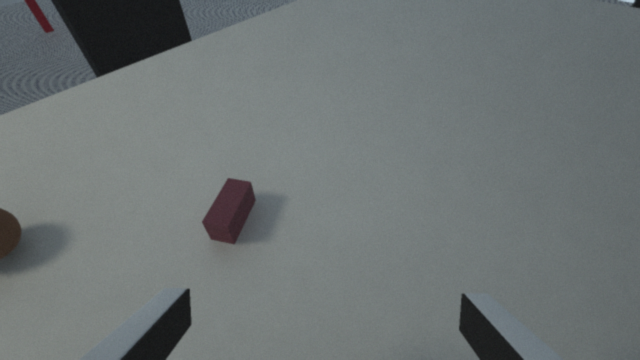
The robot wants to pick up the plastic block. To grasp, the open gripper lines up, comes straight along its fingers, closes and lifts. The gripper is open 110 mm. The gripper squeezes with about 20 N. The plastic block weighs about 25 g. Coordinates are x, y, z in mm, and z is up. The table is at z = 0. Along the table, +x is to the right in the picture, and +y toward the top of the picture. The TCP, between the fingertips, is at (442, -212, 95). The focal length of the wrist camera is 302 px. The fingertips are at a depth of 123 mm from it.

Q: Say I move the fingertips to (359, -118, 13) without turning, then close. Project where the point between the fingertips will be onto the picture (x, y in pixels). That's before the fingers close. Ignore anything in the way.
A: (221, 227)

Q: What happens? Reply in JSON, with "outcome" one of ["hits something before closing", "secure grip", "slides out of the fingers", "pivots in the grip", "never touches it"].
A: {"outcome": "secure grip"}

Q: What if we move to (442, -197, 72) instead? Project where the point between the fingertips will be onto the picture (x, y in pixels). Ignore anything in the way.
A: (323, 294)

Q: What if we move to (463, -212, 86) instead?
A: (373, 316)

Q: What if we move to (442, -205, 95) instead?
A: (324, 291)

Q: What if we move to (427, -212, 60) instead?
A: (293, 334)

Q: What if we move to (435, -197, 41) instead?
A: (311, 316)
